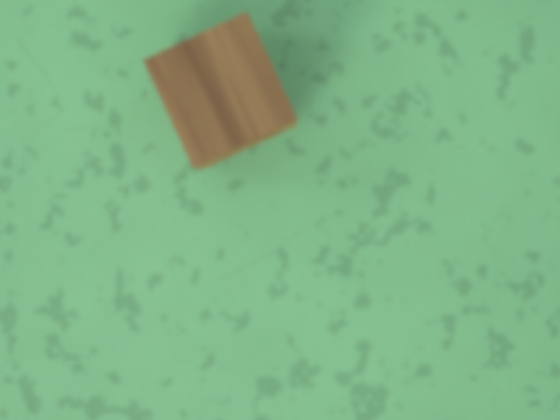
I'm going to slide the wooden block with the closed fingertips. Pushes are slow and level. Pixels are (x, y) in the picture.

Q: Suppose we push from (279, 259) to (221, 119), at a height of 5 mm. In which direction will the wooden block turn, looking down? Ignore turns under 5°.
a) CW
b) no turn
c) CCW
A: a
